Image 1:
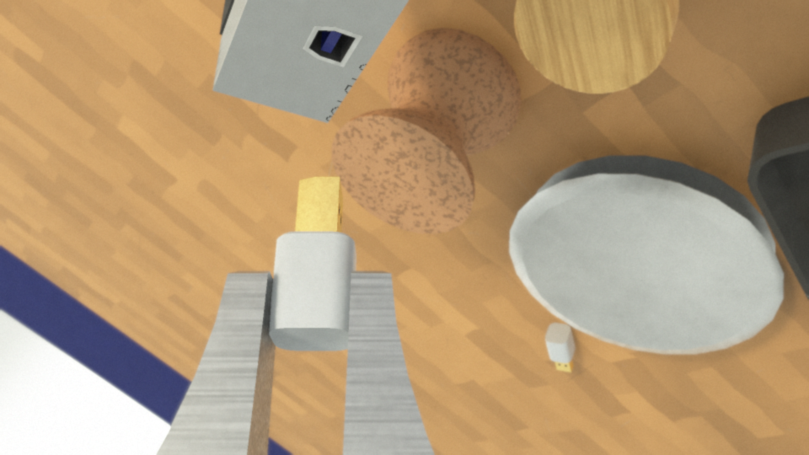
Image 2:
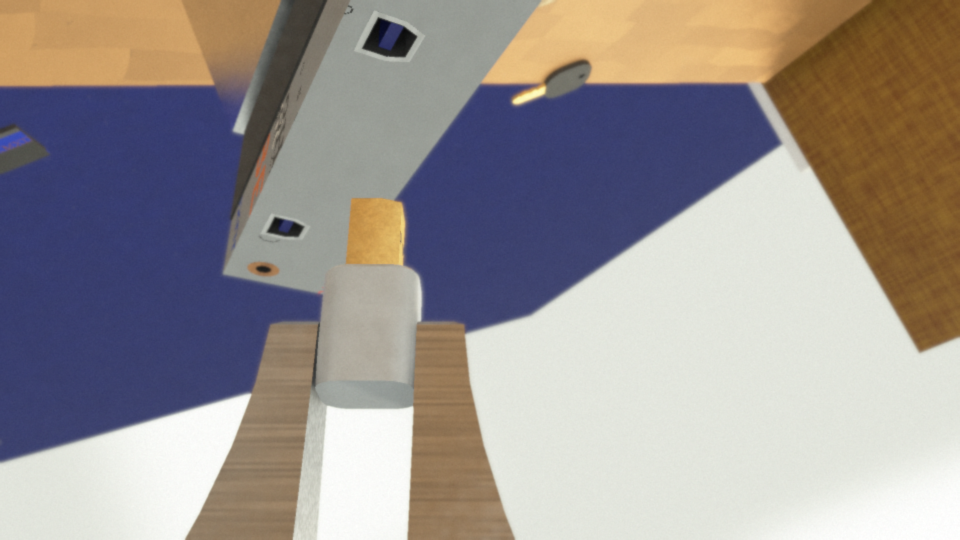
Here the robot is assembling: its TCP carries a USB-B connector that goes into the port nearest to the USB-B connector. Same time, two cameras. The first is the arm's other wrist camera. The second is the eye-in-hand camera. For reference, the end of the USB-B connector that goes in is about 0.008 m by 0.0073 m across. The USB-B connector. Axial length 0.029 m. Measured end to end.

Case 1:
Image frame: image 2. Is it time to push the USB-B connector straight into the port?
Not yet. Turn the USB-B connector 26° clockwise, as seen from its rear end. Then guide it straight in.

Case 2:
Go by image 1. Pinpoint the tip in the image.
(321, 187)

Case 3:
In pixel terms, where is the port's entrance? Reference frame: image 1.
(330, 44)

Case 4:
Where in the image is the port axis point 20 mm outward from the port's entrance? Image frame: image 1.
(325, 123)

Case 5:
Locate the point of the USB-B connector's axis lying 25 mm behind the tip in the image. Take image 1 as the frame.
(313, 316)

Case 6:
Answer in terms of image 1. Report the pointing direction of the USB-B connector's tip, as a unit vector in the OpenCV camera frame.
[0.00, -0.89, 0.47]

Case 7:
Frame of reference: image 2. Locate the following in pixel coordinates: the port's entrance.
(390, 40)

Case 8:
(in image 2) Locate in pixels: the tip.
(379, 211)

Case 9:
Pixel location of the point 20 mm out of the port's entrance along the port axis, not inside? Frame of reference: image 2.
(384, 134)

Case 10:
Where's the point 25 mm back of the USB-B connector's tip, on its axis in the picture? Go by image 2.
(368, 367)

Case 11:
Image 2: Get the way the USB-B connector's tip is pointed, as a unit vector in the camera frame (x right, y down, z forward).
[0.00, -0.89, 0.47]

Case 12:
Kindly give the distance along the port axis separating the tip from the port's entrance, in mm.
34.2 mm

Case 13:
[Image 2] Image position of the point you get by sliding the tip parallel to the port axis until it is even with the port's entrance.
(390, 40)

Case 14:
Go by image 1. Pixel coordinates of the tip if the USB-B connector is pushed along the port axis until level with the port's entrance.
(330, 44)
